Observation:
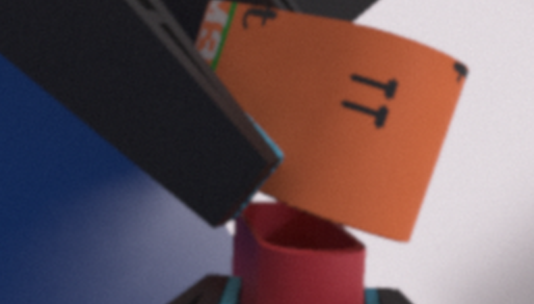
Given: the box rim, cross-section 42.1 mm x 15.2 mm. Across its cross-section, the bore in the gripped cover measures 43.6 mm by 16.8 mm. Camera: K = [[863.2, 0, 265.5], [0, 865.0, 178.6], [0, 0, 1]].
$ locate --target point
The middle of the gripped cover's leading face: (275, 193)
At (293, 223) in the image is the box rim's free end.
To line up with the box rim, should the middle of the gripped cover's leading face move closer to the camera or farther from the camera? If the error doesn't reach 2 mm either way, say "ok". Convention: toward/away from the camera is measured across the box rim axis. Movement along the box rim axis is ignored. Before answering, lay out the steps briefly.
Leading end at (275, 193), box rim at (293, 223)
Gap along the axis ≈ 4.7 mm
Pushed straight on, it lands at (273, 223)
Its miss has a component of 0.7 px closer to the camera
Scale that way ≈ 1.22 px/mm
Offset = 0.7 / 1.22 = 0.6 mm
=> ok

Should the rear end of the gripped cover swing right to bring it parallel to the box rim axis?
No

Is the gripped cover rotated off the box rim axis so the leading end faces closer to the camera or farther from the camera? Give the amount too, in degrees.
6 degrees closer

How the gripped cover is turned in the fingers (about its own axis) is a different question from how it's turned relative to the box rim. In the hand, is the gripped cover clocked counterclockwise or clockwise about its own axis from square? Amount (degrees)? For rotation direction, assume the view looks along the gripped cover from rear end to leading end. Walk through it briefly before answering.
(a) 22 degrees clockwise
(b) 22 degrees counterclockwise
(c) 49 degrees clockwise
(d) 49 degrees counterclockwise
Across its leading end, its midline runs from (224, 178) to (321, 206)
Square in the fingers, that would run from (244, 186) to (302, 198)
So it's rolled about 22° clockwise
=> a

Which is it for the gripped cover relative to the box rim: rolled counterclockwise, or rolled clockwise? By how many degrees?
32 degrees counterclockwise

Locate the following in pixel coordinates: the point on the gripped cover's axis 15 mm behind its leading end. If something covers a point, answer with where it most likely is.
(306, 100)

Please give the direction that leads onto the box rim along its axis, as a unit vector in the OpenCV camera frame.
[-0.05, 0.99, 0.14]

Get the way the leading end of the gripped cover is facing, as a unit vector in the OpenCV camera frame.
[-0.32, 0.95, 0.05]

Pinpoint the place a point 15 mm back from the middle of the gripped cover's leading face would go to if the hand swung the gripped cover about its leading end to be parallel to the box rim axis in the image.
(280, 95)
